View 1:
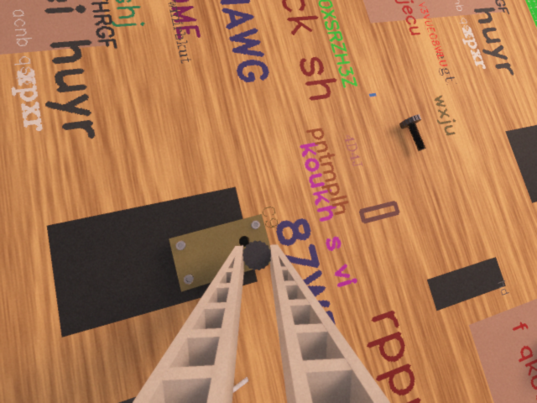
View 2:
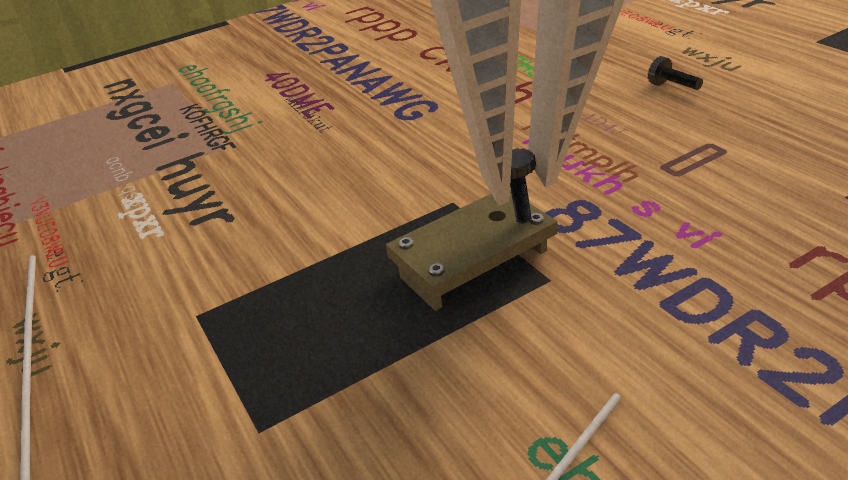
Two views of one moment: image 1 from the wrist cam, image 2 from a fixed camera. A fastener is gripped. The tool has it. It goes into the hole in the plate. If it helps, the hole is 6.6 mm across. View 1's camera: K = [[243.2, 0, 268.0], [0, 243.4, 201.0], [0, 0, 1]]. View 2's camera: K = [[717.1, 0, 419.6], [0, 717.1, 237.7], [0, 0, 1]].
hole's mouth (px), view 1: (244, 241)
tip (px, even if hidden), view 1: (256, 256)
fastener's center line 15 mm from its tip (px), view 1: (256, 255)
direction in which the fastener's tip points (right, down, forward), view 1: [-0.07, 0.25, 0.97]
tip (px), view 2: (523, 219)
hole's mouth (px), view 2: (497, 216)
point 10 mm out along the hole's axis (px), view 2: (496, 193)
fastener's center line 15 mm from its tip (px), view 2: (518, 184)
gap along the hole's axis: 2.2 mm
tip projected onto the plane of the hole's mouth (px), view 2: (523, 224)
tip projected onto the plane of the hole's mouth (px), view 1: (255, 256)

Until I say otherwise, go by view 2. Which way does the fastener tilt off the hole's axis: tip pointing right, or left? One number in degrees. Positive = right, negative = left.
7

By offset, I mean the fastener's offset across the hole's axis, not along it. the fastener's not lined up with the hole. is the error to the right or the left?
to the right

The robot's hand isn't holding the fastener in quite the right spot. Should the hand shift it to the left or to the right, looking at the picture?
It should shift it to the left.

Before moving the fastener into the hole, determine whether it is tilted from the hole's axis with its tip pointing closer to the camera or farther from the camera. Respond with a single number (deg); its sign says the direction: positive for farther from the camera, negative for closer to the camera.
-3

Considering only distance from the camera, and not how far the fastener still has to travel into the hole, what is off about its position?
It is too close to the camera

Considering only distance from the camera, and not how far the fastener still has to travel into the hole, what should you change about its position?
Move it farther from the camera

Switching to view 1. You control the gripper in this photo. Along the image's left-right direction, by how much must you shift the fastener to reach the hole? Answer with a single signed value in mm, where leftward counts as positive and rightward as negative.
+6.9 mm
